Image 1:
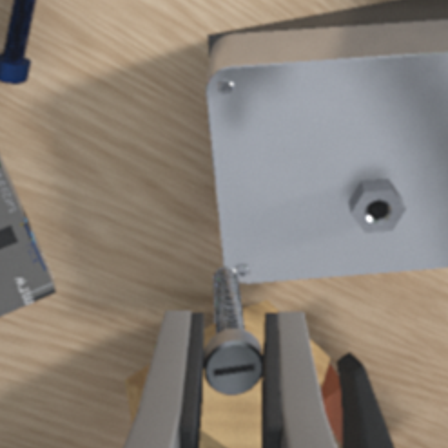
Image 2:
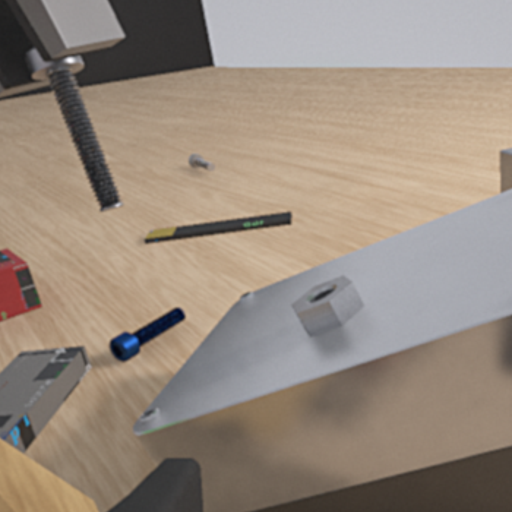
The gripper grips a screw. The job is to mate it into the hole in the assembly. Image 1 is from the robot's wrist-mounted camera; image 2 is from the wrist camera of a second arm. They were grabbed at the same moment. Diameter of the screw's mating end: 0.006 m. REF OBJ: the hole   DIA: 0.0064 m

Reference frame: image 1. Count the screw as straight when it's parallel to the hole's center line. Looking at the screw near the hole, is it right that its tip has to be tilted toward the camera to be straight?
Yes
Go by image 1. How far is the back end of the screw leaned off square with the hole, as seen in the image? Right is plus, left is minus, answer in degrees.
6°
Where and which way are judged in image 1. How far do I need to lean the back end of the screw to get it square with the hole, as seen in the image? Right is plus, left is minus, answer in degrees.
-6°
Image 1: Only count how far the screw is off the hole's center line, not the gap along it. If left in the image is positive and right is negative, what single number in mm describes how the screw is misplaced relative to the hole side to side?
+40.8 mm
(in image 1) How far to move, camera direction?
10.6 mm away from the camera.
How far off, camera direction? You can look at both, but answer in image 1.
10.6 mm too close to the camera.
